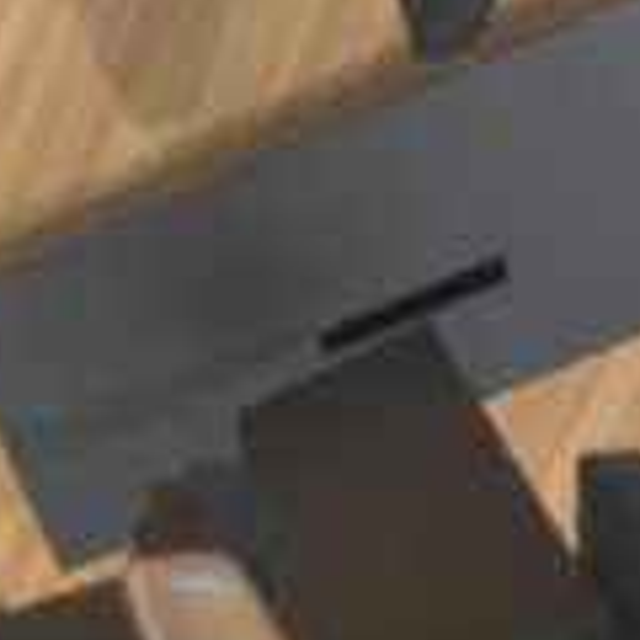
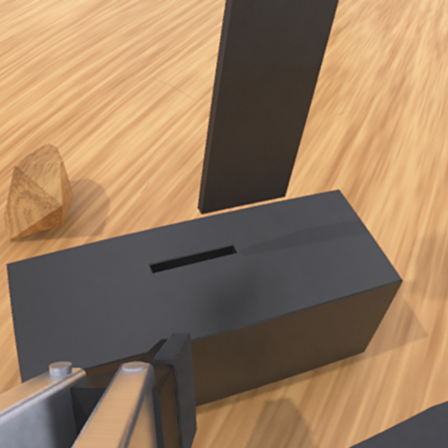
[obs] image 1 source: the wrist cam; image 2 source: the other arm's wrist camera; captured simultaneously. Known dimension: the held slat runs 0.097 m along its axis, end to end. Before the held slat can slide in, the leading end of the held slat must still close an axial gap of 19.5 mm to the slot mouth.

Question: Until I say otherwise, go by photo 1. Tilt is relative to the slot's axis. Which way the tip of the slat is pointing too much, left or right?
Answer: It points too much to the right.
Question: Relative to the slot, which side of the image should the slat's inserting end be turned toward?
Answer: Left
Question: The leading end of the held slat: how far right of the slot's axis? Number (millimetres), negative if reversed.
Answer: -12.8
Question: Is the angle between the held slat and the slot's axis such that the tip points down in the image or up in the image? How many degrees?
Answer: Up, 2.3 degrees
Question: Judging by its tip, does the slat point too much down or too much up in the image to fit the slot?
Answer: up
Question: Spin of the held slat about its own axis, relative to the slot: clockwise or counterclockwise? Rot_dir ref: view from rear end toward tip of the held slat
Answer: Counterclockwise
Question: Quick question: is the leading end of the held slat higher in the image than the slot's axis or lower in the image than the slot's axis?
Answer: Lower
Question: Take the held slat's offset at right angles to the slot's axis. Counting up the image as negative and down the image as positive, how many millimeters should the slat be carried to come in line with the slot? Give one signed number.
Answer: -5.7 mm
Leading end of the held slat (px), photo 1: (337, 375)
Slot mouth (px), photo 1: (412, 307)
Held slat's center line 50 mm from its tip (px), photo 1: (374, 498)
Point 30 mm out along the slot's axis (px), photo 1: (460, 347)
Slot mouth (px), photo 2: (194, 258)
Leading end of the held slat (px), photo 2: (242, 202)
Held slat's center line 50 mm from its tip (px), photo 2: (276, 39)
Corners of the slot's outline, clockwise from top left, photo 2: (149, 264), (233, 244), (237, 252), (152, 272)
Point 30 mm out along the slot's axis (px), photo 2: (195, 183)
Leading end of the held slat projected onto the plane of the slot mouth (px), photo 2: (237, 248)
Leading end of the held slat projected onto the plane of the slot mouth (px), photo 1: (317, 346)
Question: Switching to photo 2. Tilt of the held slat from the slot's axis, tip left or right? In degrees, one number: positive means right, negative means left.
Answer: -4.0
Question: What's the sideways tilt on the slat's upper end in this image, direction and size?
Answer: Right, 4.0°
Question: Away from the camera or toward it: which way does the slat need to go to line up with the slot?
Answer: toward
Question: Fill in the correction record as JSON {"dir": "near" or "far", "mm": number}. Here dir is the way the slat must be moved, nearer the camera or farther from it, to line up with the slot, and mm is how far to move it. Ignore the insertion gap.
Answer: {"dir": "near", "mm": 5.3}
